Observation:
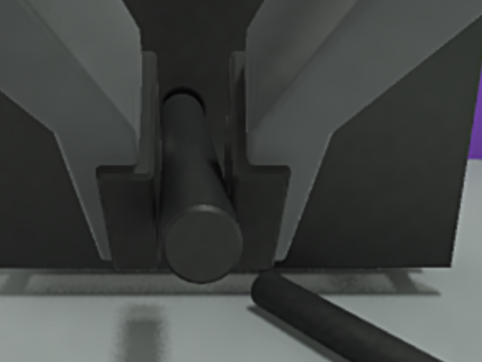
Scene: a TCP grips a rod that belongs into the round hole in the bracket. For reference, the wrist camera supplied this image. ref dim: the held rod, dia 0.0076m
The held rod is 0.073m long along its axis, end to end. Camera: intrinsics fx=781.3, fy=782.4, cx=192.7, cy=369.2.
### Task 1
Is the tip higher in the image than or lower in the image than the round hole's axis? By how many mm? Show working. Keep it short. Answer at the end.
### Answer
Tip at x=181, y=116, round hole at x=182, y=111
Gap along the axis ≈ 12.1 mm
Pushed straight in, it lands at x=182, y=106
Its miss has a component of 5.7 px up in the image
Scale that way ≈ 5.5 px/mm
Offset = 5.7 / 5.5 = 1.0 mm
=> Higher, 1.0 mm
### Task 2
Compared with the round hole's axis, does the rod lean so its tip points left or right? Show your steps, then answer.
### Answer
Tip at x=181, y=116
50 mm back along its center line: x=192, y=185
If it were straight, that would be at x=176, y=186
The difference has a component of 16.3 px right
At about 8.42 px/mm, that's 16.3 / 8.42 = 1.9 mm
Its tail end leans asin(1.9 / 50) = 2° that way, so its tip points left
=> Left
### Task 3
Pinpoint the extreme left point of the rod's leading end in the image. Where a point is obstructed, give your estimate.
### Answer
x=160, y=116
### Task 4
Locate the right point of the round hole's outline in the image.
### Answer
x=204, y=111
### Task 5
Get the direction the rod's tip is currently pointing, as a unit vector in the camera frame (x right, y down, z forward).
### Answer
[-0.04, -0.45, 0.89]
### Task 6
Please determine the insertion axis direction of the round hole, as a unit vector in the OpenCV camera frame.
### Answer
[0.00, -0.45, 0.89]
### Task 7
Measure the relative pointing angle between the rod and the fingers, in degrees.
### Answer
49 degrees
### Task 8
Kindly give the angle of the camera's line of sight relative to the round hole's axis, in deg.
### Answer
9 degrees
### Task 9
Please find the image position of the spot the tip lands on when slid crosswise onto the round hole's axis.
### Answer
x=181, y=122
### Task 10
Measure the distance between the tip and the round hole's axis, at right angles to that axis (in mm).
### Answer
1.0 mm
